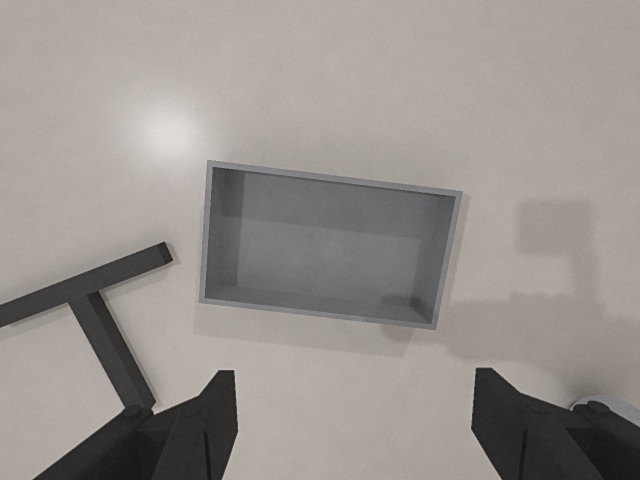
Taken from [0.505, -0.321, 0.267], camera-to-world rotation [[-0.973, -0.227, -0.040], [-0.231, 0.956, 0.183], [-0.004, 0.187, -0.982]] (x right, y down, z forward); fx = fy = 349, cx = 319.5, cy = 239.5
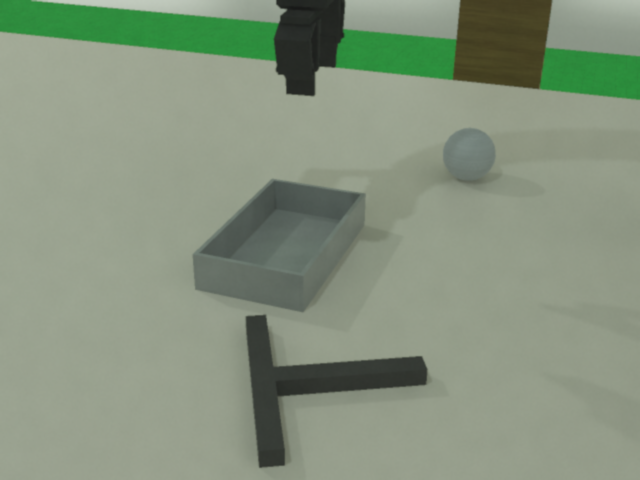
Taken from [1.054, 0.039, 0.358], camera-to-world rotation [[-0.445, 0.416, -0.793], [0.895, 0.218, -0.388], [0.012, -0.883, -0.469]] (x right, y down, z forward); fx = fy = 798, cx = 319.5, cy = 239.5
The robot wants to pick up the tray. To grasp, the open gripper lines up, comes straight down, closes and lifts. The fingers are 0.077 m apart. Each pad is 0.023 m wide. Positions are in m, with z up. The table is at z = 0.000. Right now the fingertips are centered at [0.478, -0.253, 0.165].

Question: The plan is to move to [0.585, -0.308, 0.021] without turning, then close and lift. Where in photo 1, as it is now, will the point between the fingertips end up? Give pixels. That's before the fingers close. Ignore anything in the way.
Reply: [204, 165]

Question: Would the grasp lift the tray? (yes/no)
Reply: no
